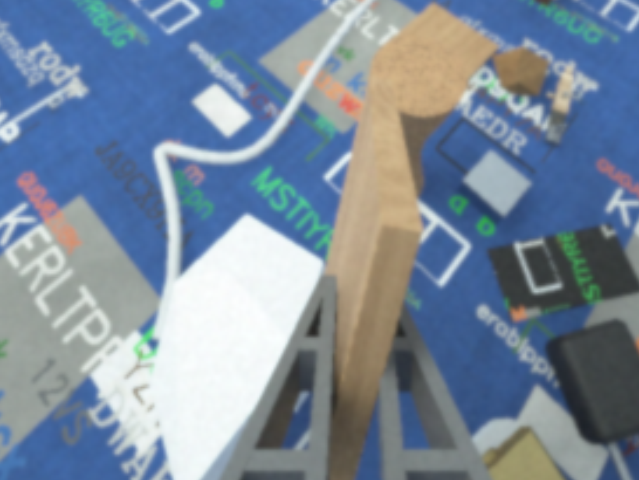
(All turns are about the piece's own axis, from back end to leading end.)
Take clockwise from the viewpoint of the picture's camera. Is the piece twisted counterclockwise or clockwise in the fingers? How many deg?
Clockwise, 12 degrees

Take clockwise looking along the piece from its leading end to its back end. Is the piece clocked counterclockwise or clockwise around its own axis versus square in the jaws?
Counterclockwise

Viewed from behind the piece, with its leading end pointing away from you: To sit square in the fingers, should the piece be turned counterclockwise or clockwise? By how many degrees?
Counterclockwise, 12 degrees
